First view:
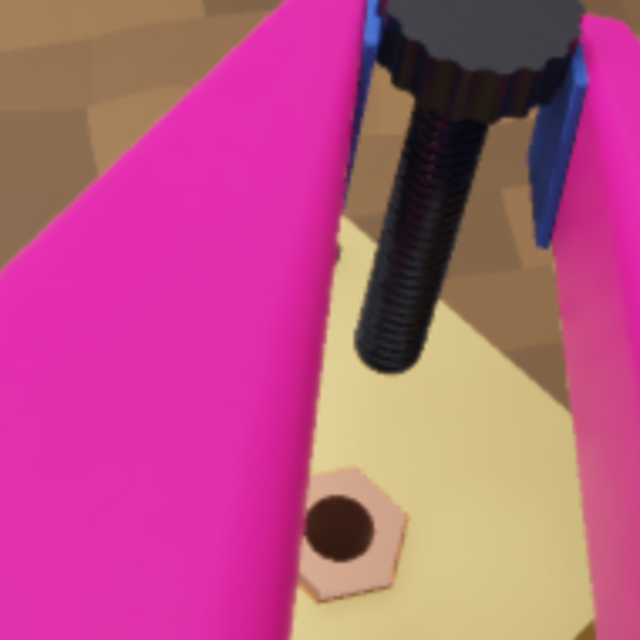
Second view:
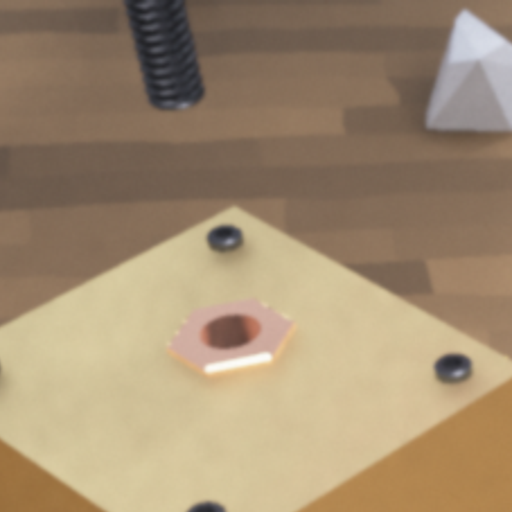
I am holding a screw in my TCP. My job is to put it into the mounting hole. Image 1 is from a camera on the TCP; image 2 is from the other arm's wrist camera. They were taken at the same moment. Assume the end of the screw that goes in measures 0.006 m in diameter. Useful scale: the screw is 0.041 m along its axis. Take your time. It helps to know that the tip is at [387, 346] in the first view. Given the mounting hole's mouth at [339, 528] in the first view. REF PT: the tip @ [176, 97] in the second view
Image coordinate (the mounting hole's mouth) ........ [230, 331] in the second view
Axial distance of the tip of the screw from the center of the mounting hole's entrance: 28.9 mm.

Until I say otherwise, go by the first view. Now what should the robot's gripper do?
It's lined up and straight, so slide it straight in.
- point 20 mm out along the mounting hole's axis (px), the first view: [373, 405]
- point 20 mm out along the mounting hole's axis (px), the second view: [192, 174]
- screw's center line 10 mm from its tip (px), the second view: [155, 8]
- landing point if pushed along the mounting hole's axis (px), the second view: [232, 330]
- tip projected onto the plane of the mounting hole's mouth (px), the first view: [336, 530]
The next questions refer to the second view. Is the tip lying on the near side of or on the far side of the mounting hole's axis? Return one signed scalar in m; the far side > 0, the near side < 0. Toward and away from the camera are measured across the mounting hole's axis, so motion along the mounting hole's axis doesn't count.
0.000
